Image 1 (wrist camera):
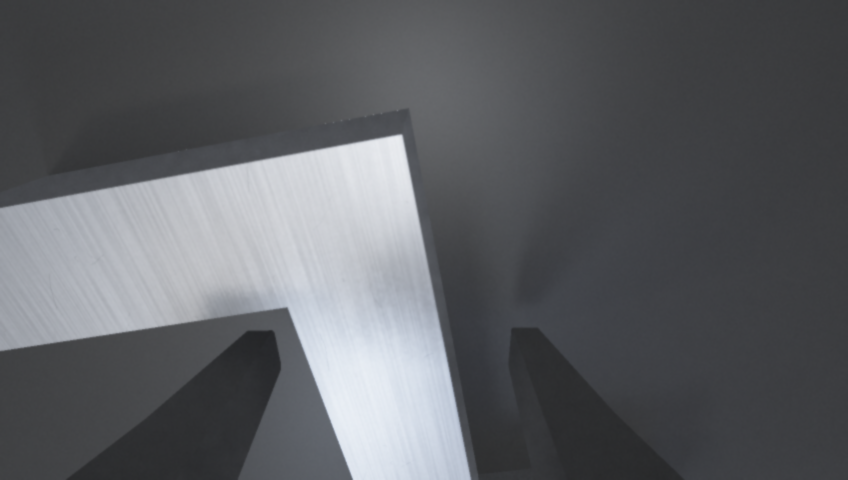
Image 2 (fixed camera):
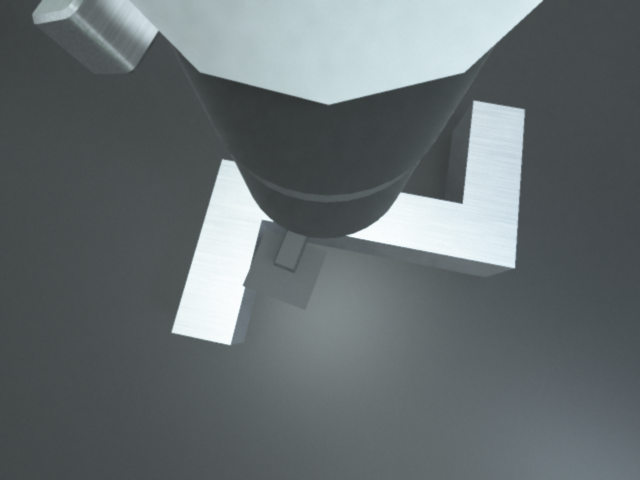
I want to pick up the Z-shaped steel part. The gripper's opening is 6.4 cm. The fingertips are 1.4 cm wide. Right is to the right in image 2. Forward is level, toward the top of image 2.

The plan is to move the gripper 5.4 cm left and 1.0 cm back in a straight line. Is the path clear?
No.
